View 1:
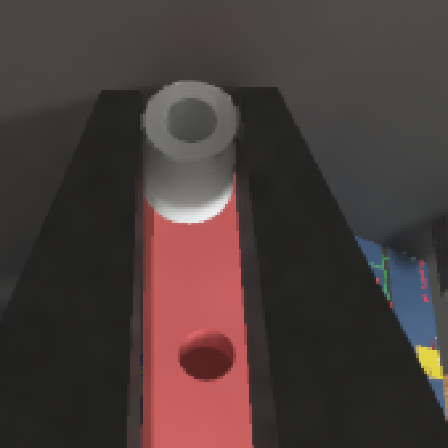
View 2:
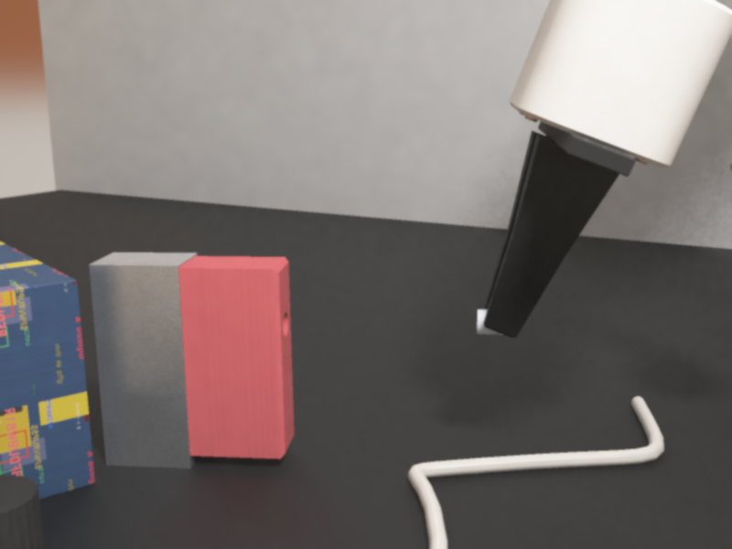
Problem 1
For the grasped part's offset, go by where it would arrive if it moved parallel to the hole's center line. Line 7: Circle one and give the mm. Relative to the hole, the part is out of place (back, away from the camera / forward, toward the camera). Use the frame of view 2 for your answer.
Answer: Back, away from the camera, 3.3 mm
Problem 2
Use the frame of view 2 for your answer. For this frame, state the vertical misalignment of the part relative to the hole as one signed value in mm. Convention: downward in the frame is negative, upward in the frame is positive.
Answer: +2.6 mm
